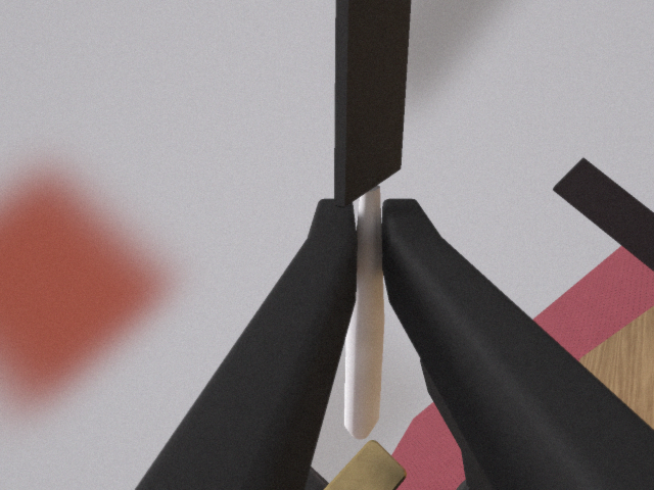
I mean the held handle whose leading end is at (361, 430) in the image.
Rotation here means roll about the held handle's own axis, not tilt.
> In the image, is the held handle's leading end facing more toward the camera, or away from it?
away

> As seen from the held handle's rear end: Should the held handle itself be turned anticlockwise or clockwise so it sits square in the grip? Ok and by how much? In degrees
28.9° anticlockwise

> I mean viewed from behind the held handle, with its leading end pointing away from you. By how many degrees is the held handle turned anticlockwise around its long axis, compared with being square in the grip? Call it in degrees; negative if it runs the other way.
-28.9
